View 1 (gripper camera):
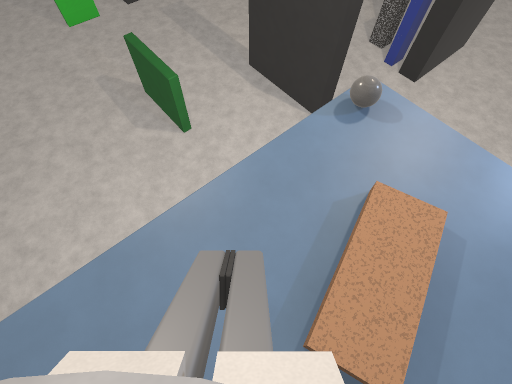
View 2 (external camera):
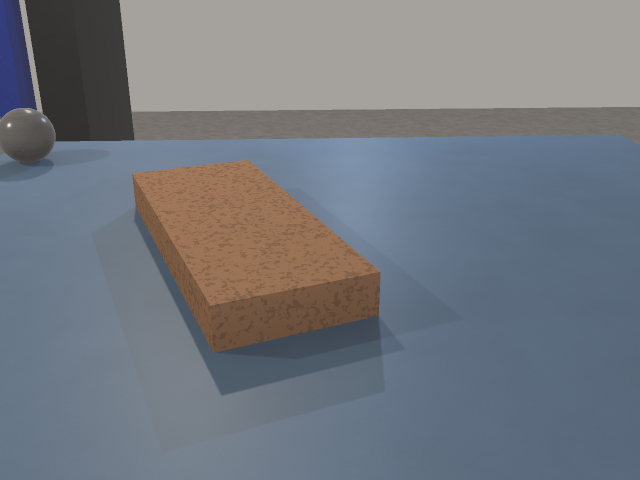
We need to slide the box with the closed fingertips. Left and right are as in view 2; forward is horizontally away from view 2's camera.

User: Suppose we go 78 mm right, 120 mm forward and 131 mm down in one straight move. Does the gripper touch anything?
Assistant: Yes.
